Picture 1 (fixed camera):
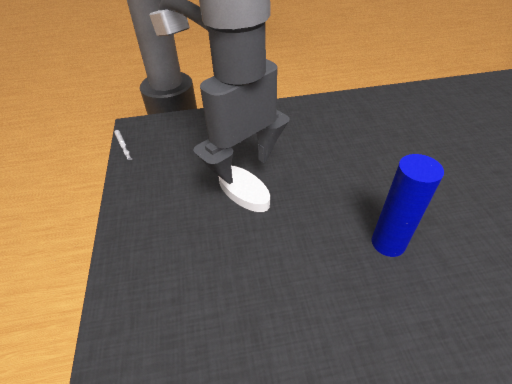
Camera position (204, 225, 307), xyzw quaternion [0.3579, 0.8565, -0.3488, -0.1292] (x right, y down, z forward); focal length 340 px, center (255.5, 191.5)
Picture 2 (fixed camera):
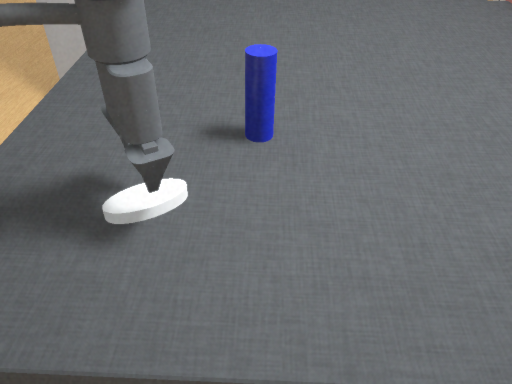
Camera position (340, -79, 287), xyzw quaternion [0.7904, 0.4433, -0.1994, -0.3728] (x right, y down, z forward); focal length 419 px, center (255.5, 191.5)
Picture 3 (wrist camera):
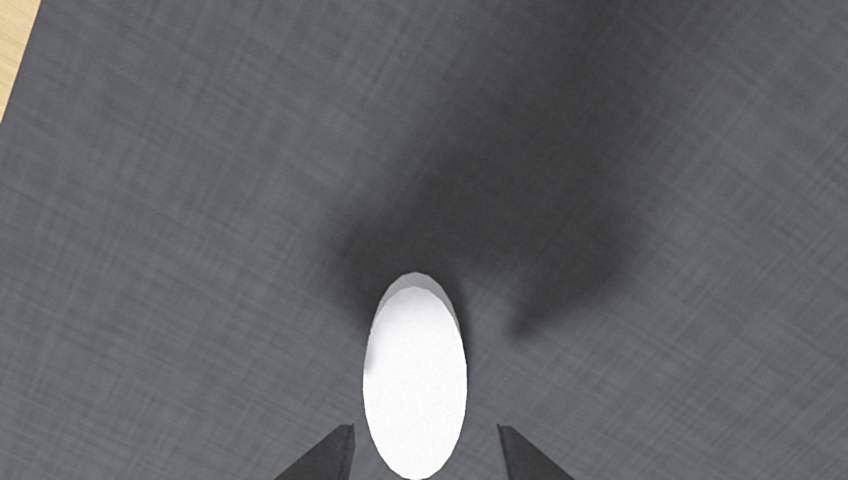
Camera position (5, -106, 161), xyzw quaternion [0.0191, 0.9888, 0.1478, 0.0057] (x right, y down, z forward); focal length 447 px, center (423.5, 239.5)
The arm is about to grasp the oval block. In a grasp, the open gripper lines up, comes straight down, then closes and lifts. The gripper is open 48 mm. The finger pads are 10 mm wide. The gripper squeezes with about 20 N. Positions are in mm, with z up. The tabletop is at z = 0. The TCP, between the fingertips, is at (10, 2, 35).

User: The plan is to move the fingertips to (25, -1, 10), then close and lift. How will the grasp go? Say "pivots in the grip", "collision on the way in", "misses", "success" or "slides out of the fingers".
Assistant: collision on the way in
